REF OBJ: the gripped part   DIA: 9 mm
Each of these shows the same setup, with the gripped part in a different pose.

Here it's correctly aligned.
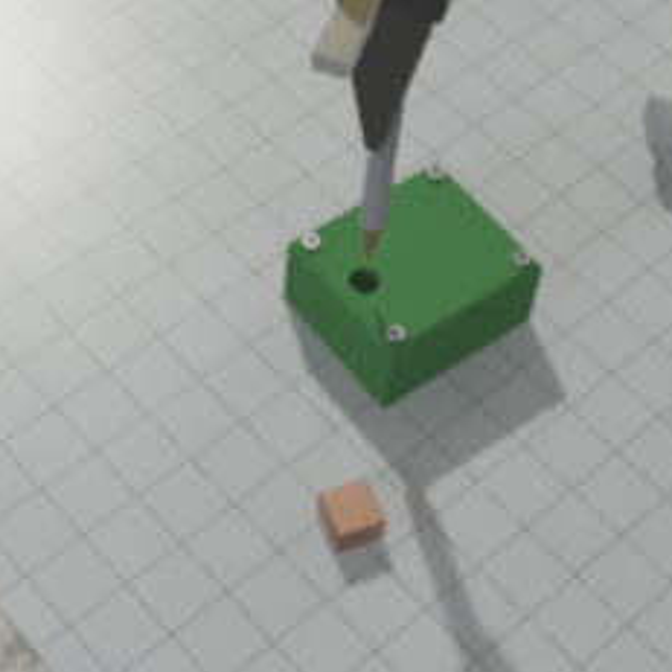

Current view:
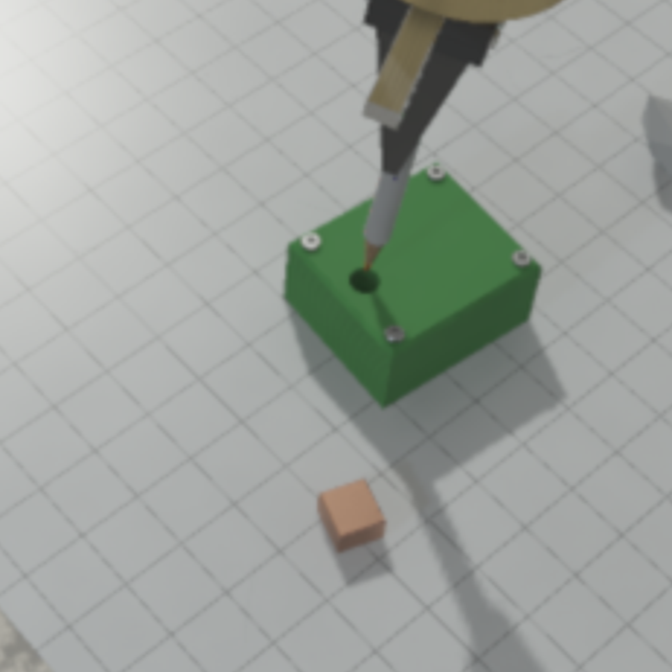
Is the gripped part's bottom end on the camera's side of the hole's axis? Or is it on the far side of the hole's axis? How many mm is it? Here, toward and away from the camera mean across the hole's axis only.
2 mm to the far side

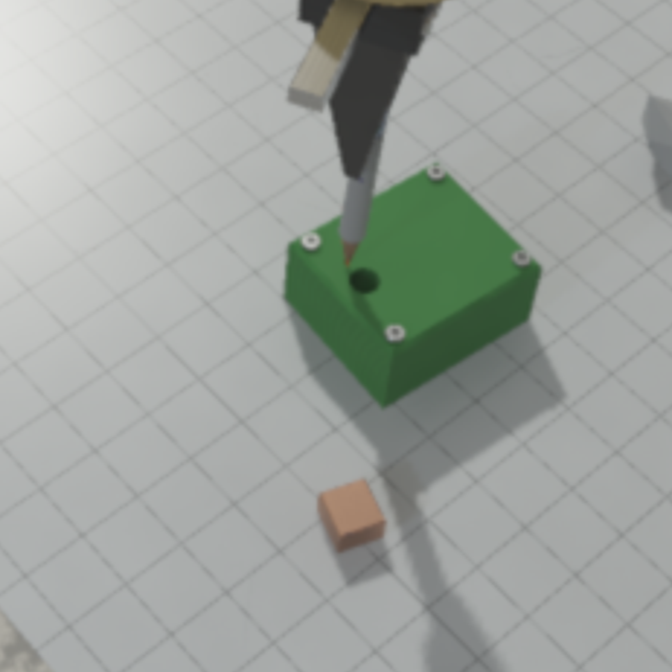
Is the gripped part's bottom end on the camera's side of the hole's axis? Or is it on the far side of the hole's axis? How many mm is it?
5 mm to the far side

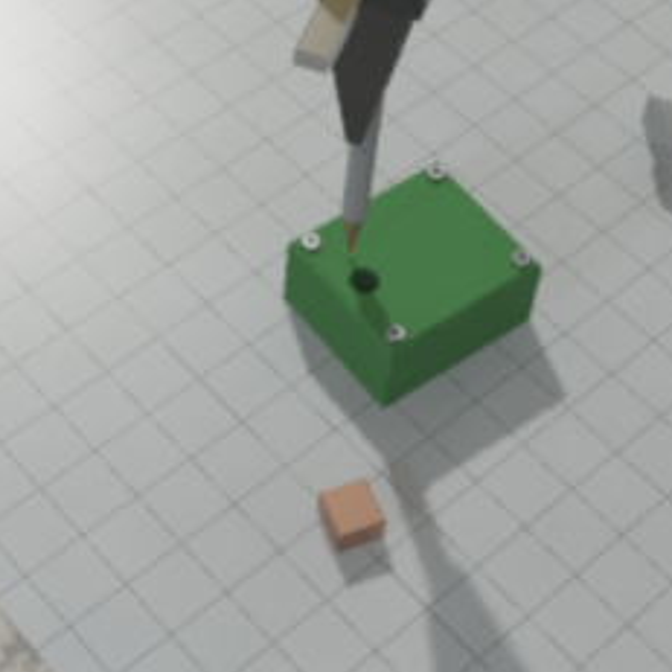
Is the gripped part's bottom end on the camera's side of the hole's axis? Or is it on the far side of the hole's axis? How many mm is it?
10 mm to the far side

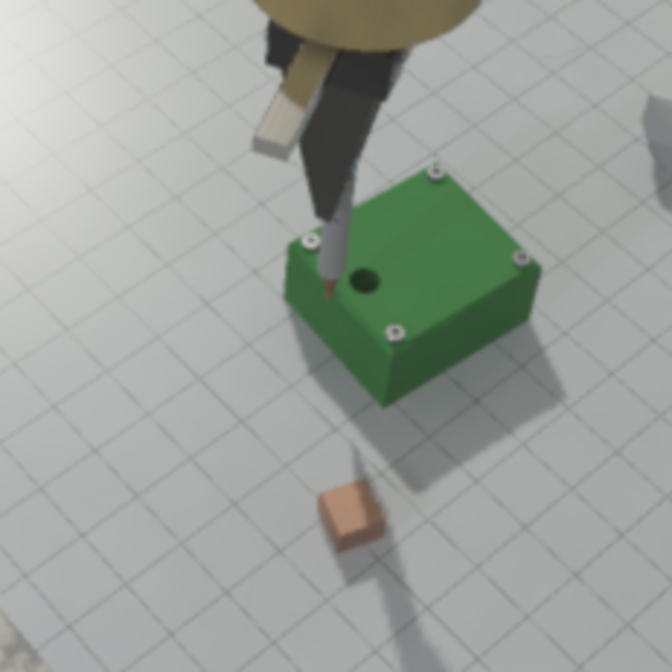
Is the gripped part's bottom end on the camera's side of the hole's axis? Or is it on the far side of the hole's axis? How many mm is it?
9 mm to the camera's side

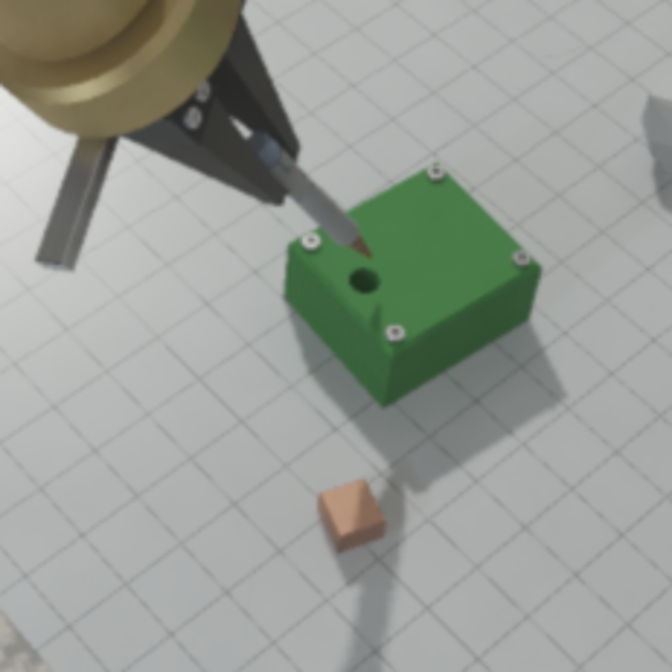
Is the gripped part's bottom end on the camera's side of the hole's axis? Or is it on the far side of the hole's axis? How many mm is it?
2 mm to the far side

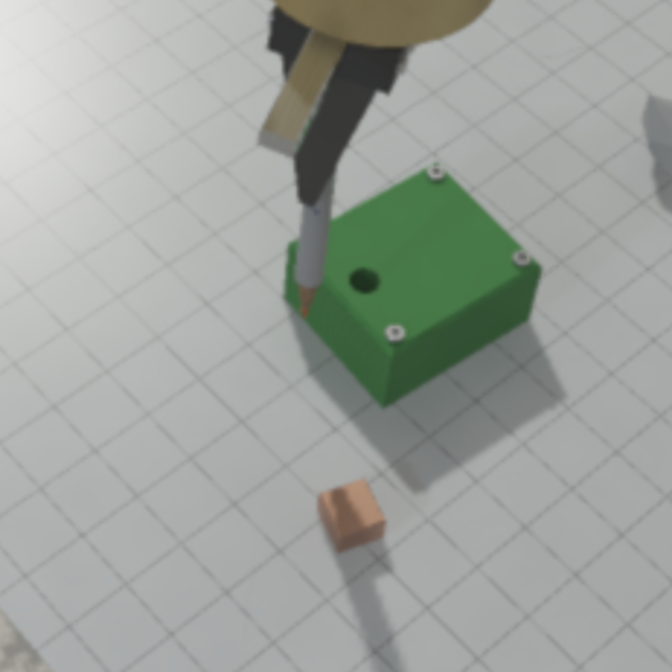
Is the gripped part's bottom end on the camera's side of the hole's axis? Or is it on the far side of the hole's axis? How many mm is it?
25 mm to the camera's side

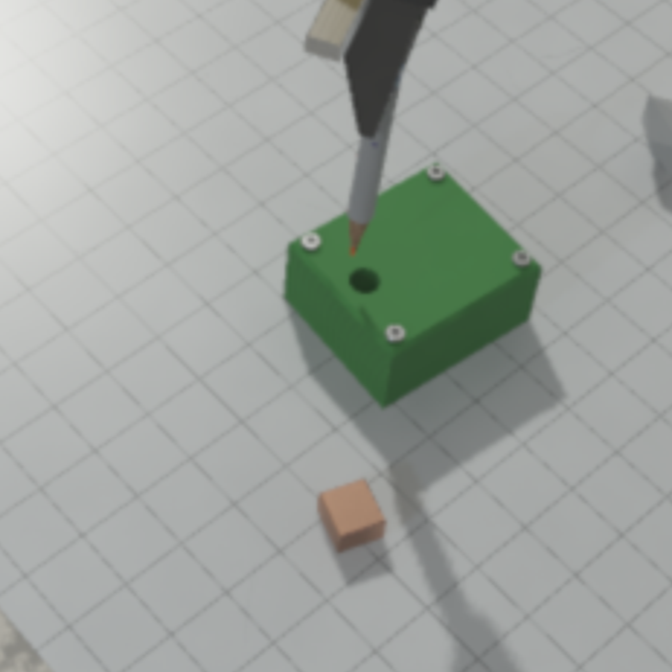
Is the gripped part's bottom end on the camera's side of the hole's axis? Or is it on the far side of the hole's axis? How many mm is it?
1 mm to the far side
